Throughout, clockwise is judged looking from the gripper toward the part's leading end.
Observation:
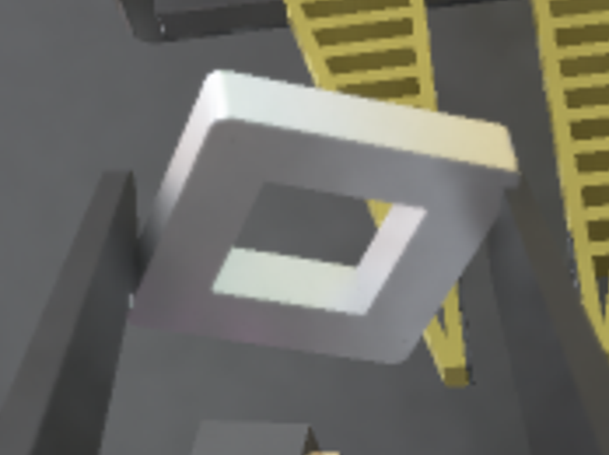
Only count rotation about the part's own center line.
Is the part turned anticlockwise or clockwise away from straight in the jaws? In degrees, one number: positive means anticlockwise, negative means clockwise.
-20

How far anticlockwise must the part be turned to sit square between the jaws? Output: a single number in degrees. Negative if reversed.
20
